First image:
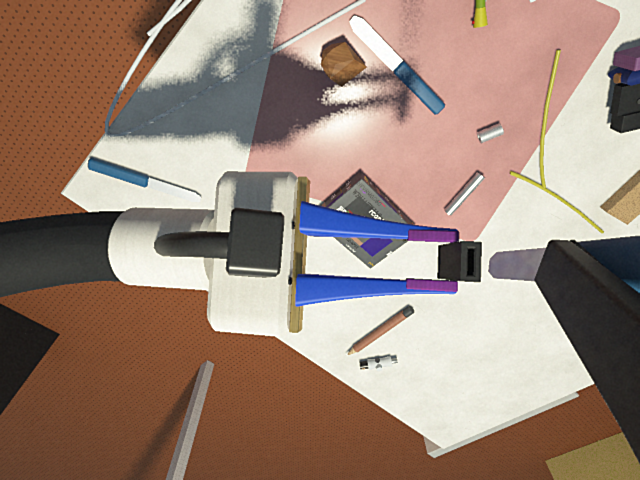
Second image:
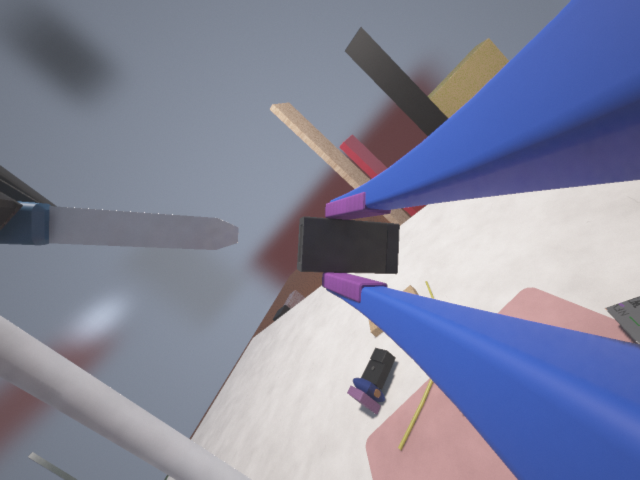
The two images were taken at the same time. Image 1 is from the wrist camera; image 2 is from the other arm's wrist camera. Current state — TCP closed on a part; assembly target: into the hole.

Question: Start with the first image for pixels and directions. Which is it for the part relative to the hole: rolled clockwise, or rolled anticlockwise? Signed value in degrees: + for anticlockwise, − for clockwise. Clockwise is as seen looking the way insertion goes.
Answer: -5

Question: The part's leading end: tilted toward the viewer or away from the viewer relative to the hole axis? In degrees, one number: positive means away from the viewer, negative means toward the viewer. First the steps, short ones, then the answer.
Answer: If it were straight, the part would be seen about 23° from end-on
It's seen about 22° from end-on
Its rear end leans 23 - 22 = 1° toward the viewer, so its leading end points away from the viewer
=> 1

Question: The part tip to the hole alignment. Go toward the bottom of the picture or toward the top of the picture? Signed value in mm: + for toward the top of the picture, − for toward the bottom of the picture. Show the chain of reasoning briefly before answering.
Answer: Leading end at (489,265), hole at (471,261)
Gap along the axis ≈ 25.6 mm
Pushed straight in, it lands at (469,265)
Its miss has a component of 3.9 px toward the bottom of the picture
Scale that way ≈ 1.8 px/mm
Offset = 3.9 / 1.8 = 2.2 mm
=> 2.2

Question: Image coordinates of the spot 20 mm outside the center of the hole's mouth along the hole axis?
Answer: (486,261)

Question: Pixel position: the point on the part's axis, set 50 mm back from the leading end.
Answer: (546,264)

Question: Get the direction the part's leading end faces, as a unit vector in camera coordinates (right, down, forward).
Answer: [0.03, 0.07, 1.00]

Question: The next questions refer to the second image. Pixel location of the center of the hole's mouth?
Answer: (300,243)

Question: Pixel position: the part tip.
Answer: (238,235)

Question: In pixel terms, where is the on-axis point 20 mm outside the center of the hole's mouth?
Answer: (252,241)

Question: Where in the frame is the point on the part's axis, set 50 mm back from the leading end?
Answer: (89,226)

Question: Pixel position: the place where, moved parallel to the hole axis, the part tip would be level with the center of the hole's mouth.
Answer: (301,238)
